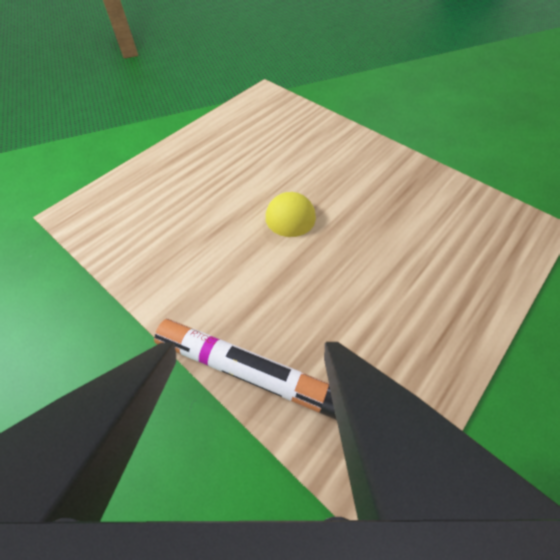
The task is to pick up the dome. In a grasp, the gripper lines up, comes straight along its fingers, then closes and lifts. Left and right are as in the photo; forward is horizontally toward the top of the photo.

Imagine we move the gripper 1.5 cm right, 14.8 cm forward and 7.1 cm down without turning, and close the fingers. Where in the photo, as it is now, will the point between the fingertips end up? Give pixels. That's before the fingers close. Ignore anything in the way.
[287, 192]

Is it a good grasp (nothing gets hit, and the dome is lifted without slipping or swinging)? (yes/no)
no
